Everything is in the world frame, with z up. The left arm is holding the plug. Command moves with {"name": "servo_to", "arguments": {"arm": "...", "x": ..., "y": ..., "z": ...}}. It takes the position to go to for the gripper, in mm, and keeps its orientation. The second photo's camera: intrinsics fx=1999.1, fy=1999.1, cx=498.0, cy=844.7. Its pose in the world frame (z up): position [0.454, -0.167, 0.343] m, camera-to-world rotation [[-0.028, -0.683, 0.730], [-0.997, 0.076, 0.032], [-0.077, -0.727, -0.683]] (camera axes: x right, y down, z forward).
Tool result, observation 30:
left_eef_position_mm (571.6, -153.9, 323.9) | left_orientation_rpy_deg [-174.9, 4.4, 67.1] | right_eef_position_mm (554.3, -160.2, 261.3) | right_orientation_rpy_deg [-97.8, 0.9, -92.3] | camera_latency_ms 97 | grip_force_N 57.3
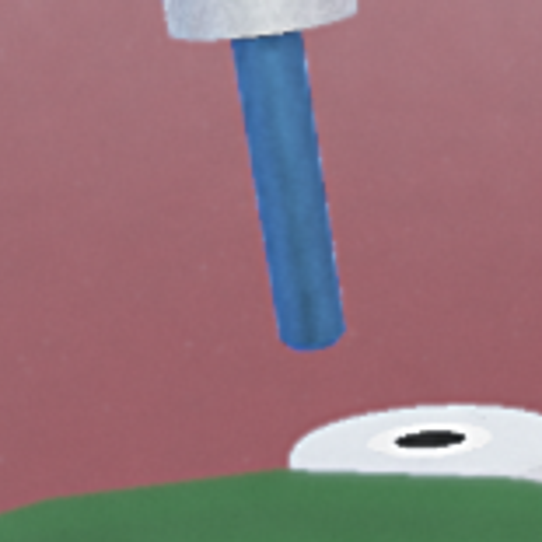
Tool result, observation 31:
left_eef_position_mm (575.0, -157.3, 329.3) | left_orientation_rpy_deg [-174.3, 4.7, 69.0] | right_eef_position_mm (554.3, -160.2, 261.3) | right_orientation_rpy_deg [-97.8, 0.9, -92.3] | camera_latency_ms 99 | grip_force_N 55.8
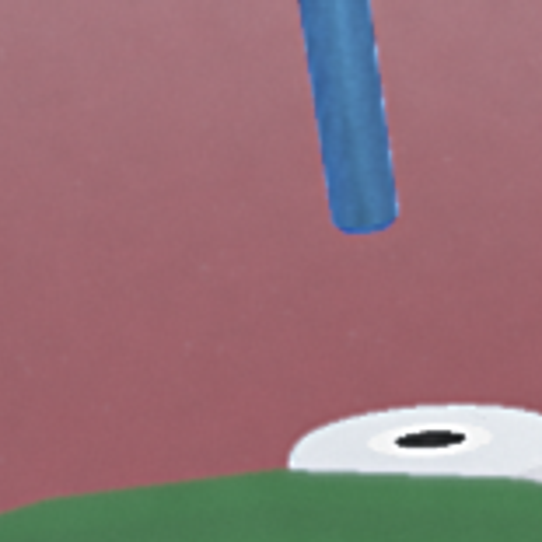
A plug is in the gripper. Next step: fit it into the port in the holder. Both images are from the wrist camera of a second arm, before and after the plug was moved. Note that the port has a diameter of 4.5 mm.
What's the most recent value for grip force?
55.8 N

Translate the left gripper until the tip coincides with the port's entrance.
{"name": "servo_to", "arguments": {"arm": "left", "x": 570.2, "y": -159.8, "z": 317.8}}
